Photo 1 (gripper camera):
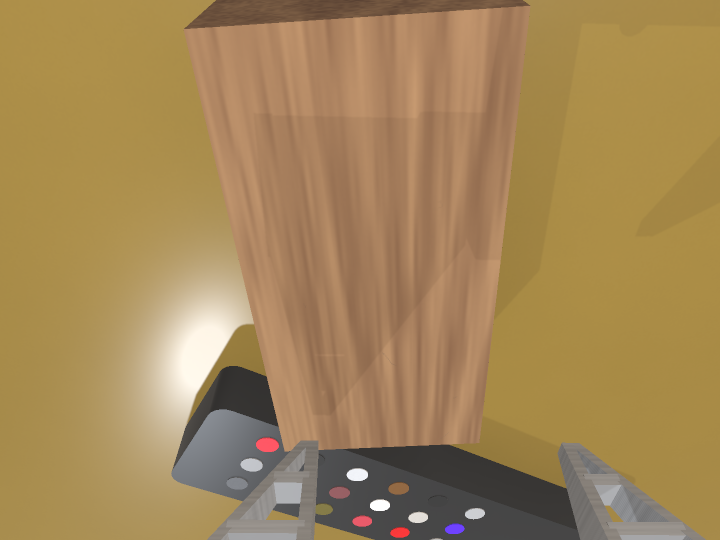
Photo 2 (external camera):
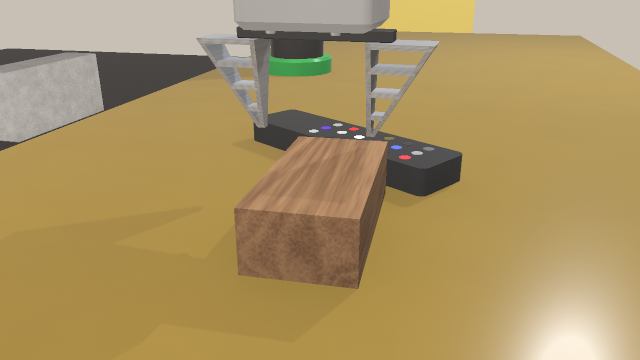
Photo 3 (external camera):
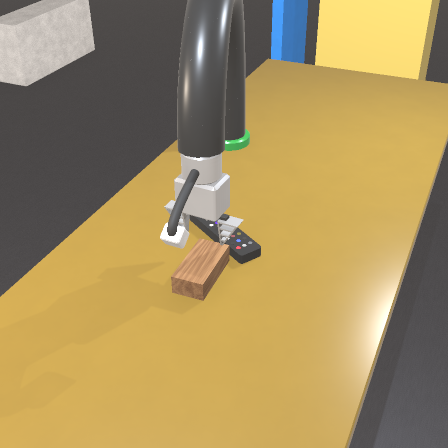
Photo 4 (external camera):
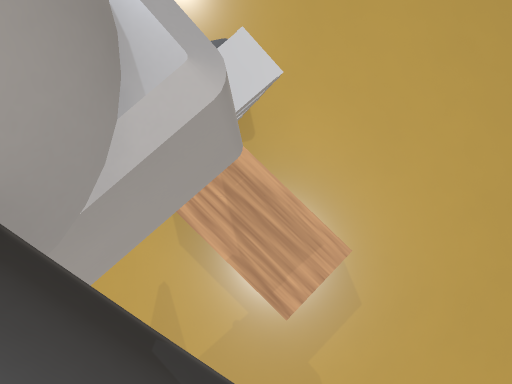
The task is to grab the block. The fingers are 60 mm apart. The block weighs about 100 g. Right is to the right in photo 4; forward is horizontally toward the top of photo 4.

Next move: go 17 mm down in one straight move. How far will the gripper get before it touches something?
About 7 mm
